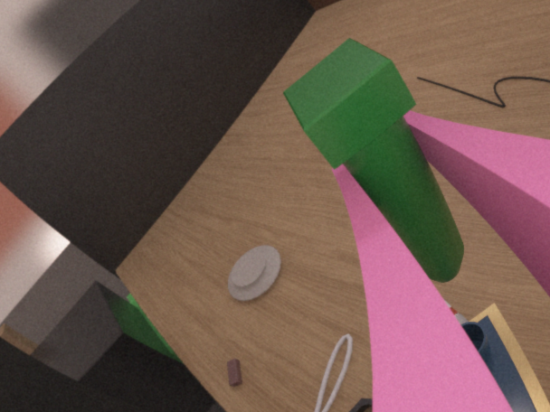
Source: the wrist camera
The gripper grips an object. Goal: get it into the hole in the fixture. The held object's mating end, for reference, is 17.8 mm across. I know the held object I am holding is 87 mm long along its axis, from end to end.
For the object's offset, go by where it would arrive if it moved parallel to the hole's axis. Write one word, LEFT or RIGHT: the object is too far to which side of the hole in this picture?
RIGHT

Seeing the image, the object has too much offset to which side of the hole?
The right

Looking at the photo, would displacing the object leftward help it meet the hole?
Yes

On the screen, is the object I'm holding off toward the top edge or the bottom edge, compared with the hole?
top

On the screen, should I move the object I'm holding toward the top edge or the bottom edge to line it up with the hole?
bottom
